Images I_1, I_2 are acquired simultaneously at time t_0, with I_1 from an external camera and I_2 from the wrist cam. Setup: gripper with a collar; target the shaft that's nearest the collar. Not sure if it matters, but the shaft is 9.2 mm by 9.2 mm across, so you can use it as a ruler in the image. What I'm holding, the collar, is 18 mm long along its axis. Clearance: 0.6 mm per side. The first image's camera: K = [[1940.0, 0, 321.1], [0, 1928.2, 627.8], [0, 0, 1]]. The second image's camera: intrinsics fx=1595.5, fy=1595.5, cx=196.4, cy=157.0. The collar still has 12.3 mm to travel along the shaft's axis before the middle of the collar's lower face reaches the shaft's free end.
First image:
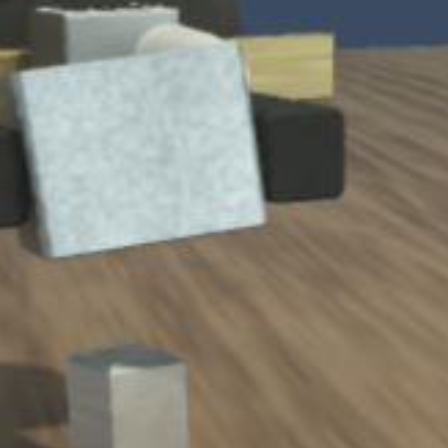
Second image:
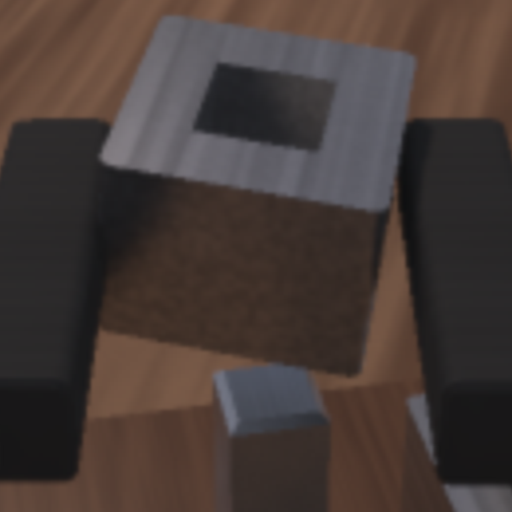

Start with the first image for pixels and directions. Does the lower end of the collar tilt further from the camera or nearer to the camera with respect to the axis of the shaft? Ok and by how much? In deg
nearer, 5°
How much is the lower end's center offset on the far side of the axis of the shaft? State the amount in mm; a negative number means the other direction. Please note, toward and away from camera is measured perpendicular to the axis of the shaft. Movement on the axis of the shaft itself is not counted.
-0.8
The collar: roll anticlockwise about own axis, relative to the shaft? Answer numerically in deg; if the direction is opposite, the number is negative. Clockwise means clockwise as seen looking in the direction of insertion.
-21
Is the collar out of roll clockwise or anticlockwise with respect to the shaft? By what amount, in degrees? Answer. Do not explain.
clockwise, 21°
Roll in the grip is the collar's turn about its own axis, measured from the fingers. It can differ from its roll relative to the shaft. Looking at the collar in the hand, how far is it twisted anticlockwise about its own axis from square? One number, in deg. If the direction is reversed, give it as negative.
-10
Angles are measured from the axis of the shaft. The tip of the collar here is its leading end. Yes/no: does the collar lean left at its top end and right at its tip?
yes
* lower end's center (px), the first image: [139, 237]
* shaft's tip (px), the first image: [124, 353]
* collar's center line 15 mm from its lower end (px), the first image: [115, 89]
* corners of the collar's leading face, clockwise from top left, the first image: [19, 248], [222, 215], [270, 225], [45, 262]
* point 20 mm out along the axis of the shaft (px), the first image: [113, 161]
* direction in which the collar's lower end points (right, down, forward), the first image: [0.14, 0.95, 0.28]
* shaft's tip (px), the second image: [270, 390]
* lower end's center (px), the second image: [250, 270]
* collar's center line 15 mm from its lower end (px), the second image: [263, 133]
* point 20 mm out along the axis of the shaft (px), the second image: [271, 205]
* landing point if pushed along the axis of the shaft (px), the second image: [250, 380]
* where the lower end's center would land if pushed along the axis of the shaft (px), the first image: [145, 354]
